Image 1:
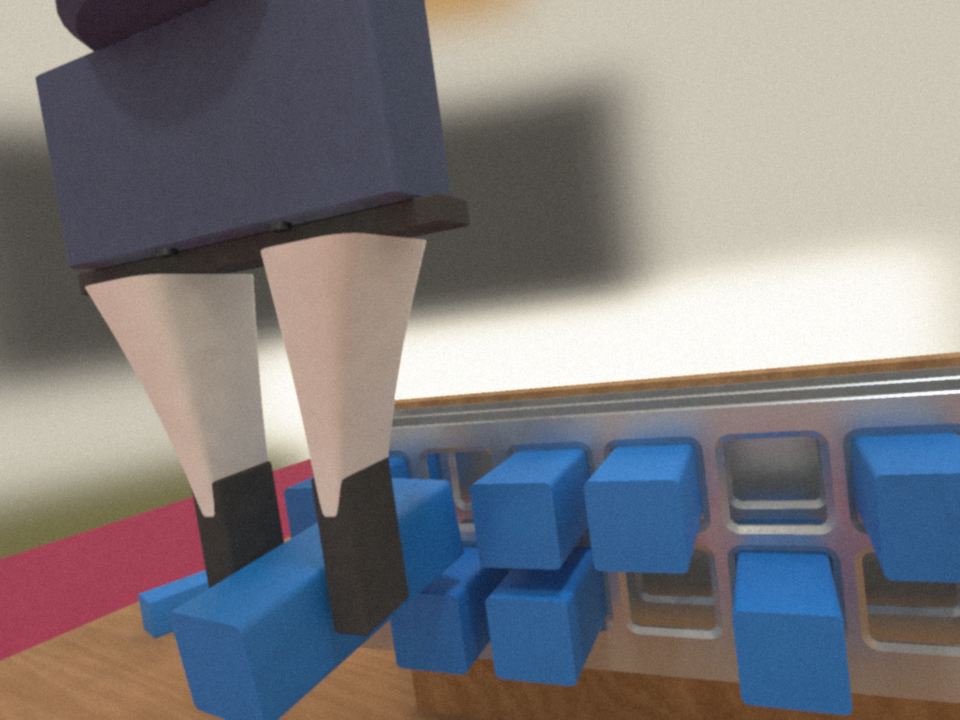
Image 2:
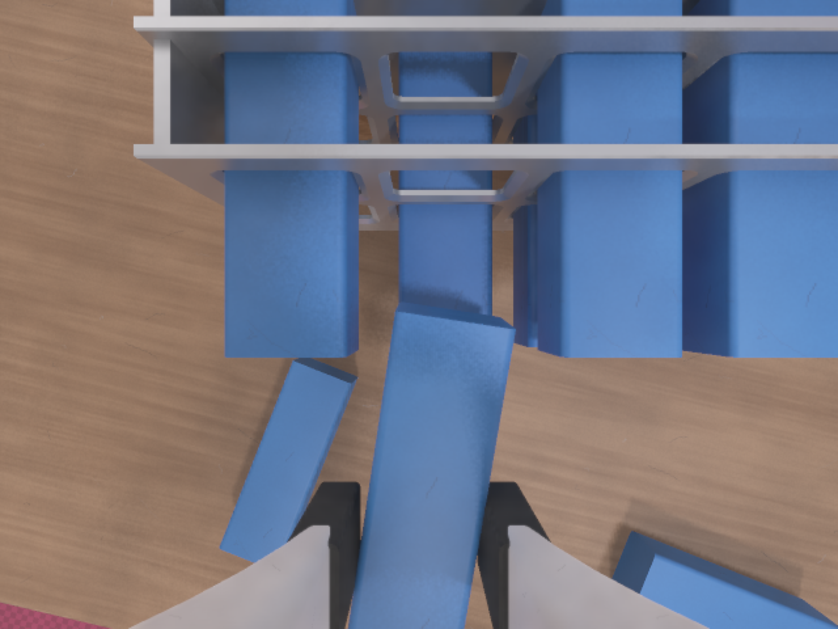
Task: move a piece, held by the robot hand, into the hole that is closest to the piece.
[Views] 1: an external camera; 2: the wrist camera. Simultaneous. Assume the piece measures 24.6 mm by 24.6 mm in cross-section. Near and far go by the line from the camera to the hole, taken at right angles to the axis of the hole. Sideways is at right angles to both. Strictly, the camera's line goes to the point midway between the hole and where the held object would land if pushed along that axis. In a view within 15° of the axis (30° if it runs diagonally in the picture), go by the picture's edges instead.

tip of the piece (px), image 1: [425, 516]
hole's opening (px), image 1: [460, 489]
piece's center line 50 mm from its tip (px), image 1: [309, 601]
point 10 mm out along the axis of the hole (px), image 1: [448, 498]
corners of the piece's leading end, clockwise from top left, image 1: [386, 478], [449, 480], [464, 556], [402, 549]
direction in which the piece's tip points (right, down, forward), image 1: [0.51, -0.23, 0.83]
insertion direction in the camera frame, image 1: [0.39, -0.12, 0.91]
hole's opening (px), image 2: [450, 187]
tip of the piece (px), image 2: [452, 314]
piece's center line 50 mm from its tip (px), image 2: [418, 529]
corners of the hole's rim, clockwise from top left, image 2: [387, 172], [520, 172], [501, 200], [393, 200]
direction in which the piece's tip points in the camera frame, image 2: [0.15, -0.98, -0.10]
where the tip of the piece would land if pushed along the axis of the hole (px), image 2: [452, 187]
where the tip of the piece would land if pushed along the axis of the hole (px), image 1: [462, 489]
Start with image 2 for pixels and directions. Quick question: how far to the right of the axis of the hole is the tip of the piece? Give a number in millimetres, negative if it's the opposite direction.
1
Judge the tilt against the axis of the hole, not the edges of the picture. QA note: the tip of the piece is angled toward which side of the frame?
Right
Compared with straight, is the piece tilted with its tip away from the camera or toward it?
It's tilted with its tip toward the camera.
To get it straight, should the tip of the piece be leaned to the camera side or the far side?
Lean it 5.3° to the far side.
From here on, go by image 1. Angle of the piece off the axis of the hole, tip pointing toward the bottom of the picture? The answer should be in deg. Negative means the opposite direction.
-0.6
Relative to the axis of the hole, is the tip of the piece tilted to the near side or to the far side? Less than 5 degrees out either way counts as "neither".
near side
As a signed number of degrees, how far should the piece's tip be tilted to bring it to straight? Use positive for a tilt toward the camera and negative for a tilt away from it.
-10.4°
